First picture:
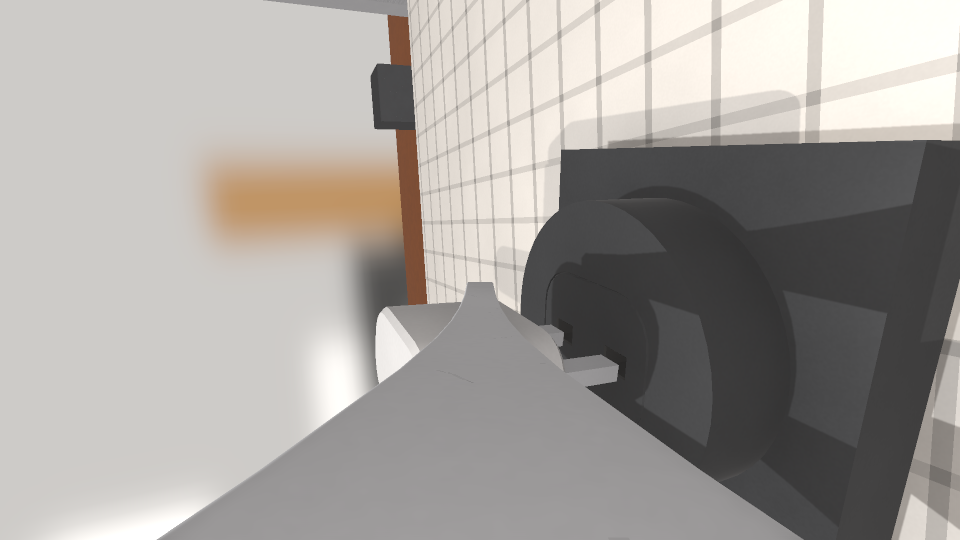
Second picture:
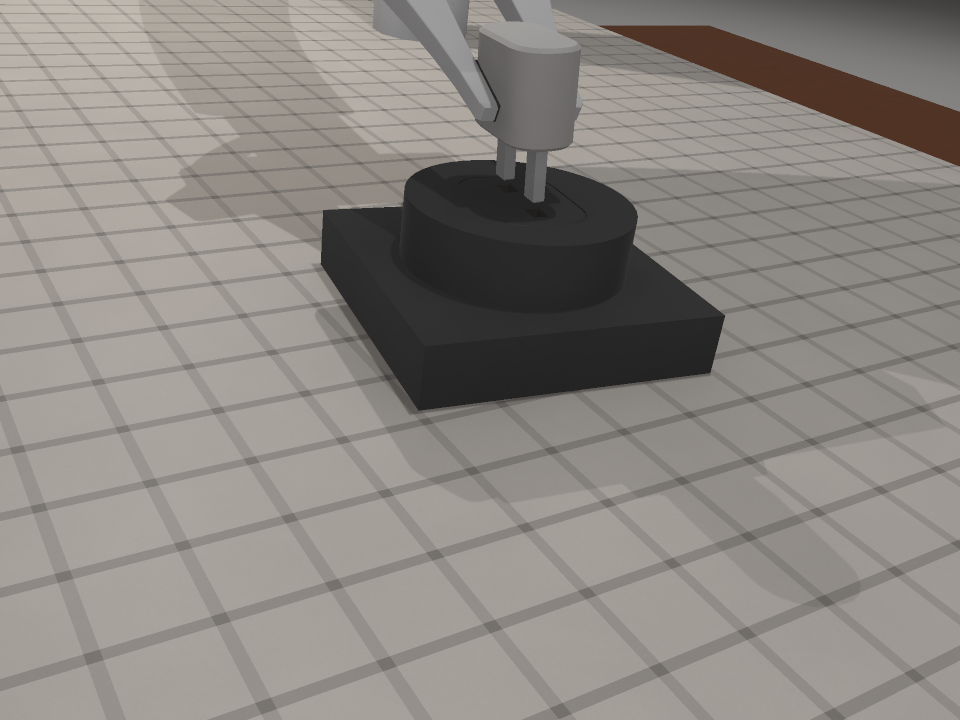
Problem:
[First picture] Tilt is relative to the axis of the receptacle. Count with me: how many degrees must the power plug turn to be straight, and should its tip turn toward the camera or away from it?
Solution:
3 degrees, toward the camera.
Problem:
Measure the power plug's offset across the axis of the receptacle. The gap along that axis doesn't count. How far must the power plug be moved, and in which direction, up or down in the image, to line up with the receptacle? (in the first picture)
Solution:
0.9 mm up
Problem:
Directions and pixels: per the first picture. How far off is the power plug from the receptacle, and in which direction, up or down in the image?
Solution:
0.9 mm down
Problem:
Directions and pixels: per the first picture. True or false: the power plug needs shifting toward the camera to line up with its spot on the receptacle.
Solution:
False
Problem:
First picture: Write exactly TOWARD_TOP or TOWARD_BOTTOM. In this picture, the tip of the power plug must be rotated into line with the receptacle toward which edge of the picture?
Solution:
TOWARD_TOP
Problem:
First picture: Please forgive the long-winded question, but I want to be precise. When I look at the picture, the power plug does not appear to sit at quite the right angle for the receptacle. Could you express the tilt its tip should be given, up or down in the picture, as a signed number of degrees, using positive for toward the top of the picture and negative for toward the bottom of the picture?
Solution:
+3°
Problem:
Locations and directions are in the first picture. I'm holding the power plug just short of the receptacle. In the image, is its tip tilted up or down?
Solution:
Down
